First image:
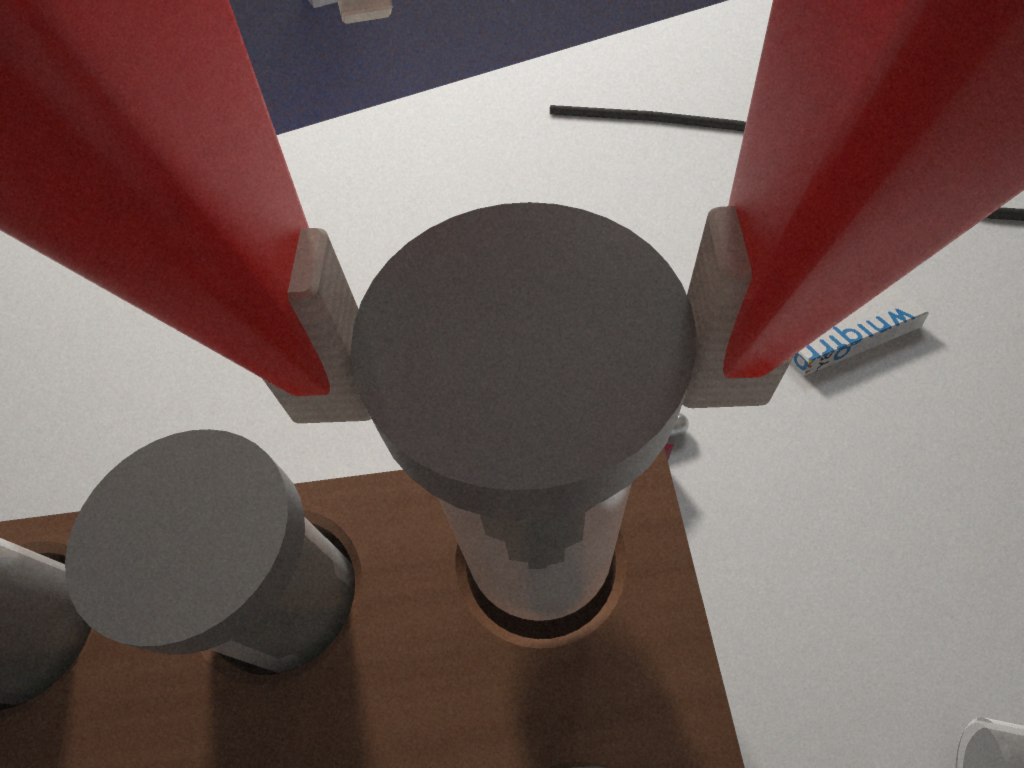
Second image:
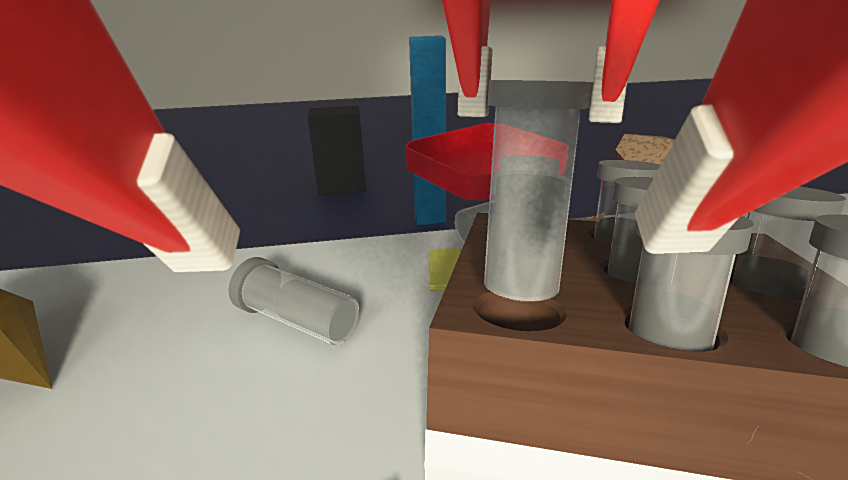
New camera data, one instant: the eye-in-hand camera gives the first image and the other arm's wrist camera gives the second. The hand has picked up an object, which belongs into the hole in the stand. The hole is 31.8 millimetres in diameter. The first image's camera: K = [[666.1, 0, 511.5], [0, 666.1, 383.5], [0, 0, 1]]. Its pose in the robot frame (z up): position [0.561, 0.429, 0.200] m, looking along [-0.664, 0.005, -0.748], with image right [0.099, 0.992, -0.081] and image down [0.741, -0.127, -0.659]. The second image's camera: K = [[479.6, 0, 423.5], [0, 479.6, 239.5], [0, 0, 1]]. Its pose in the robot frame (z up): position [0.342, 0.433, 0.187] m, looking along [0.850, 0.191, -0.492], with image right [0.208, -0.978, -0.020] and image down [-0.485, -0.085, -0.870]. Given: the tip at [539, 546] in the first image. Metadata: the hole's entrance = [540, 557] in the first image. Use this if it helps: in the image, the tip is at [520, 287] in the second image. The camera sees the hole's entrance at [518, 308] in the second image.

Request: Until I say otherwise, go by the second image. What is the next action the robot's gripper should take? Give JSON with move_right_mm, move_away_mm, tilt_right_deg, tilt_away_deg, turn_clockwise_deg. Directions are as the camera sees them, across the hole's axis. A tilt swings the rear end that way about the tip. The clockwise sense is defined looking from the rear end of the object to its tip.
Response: {"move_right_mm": 0.0, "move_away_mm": -0.3, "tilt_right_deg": 0, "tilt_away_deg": 0, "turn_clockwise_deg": 0}
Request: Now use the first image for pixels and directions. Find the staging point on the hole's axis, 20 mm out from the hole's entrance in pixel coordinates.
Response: [537, 527]
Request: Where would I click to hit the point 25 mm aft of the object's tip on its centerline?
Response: [535, 502]
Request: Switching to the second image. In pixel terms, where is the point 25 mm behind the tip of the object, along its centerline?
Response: [526, 224]
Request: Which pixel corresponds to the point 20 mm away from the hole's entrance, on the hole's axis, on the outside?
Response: [523, 260]
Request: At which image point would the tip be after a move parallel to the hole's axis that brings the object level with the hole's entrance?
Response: [519, 308]
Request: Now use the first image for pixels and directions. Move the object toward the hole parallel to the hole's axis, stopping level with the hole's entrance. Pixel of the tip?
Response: [540, 558]
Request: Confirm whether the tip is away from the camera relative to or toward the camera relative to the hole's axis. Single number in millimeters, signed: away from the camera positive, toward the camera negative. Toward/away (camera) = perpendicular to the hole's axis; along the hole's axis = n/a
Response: 0
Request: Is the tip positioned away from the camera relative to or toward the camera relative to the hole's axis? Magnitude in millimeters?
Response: 0 mm
